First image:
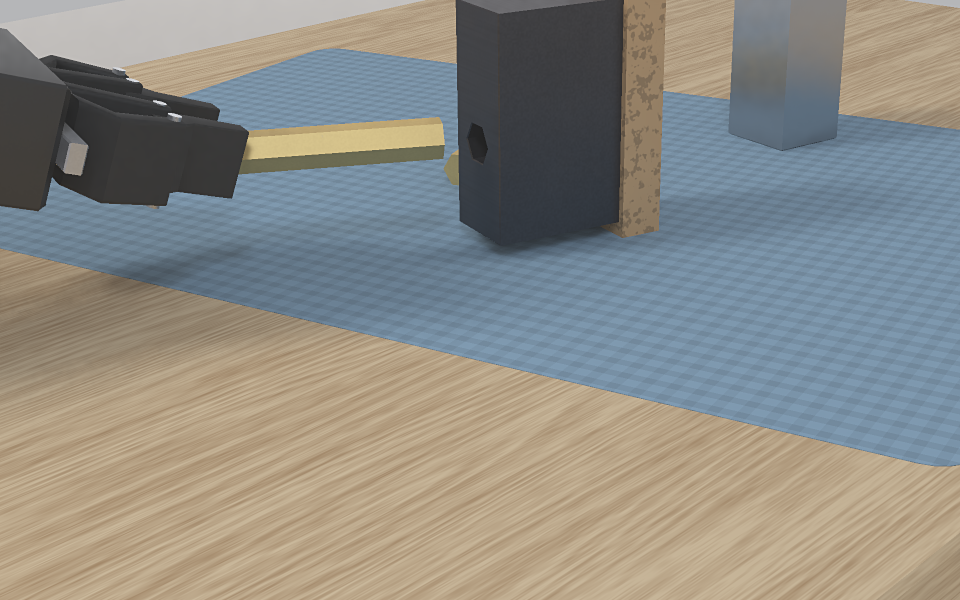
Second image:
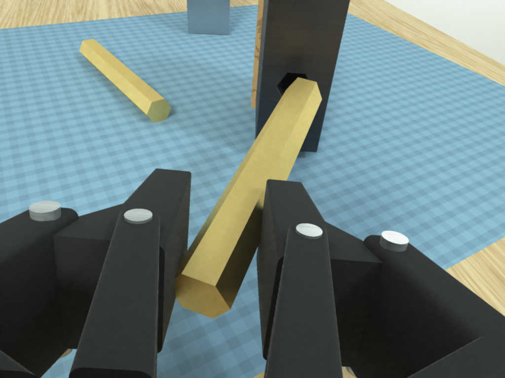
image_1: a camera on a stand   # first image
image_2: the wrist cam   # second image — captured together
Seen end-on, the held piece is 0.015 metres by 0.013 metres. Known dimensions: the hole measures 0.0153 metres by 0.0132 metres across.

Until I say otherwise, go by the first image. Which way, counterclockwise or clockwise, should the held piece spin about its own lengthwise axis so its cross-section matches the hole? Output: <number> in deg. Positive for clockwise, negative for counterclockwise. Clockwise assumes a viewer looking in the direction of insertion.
-3

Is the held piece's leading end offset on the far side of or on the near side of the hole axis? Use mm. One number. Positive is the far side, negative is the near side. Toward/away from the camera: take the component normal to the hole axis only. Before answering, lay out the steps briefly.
The first image: tip at (441, 137), hole at (477, 143)
The second image: tip at (303, 94), hole at (294, 88)
Let g be the gap along the axis, d the offset away from the first image's camera, and s the offset downward in the first image
s ≈ -4.1 mm
In the first image it looks 12.0 mm out along the axis: 0.89 g + 0.46 d = 12.0
In the second image it looks 3.4 mm across the axis (right is positive): -1.0 d + 0.04 s = 3.4
Solving: g = 15.3 mm, d = -3.6 mm
So: -3.6

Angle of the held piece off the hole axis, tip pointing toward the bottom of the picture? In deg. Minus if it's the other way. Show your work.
Tip at (441, 137)
50 mm back along its center line: (298, 148)
If it were straight, that would be at (309, 159)
The difference has a component of 13.2 px toward the top of the picture
At about 2.95 px/mm, that's 13.2 / 2.95 = 4.5 mm
Its tail end leans asin(4.5 / 50) = 5° that way, so its tip points toward the bottom of the picture
So: 5

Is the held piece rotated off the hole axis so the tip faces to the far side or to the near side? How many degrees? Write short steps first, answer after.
If it were straight, the held piece would be seen about 64° from end-on
It's seen about 81° from end-on
Its tail end leans 81 - 64 = 17° to the far side, so its tip points to the near side
So: near side, 17°

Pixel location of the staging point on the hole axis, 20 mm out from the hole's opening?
(427, 152)

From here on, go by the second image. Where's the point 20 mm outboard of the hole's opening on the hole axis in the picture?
(297, 110)

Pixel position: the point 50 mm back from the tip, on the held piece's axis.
(267, 164)

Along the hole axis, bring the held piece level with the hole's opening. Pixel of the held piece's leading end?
(300, 77)

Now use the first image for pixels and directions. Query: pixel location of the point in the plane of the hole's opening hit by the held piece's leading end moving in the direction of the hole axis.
(479, 131)

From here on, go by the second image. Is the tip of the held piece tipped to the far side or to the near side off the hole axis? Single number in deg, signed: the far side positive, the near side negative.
5

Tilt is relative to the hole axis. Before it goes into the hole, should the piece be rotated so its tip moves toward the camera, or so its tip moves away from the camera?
It should be rotated so its tip moves toward the camera.
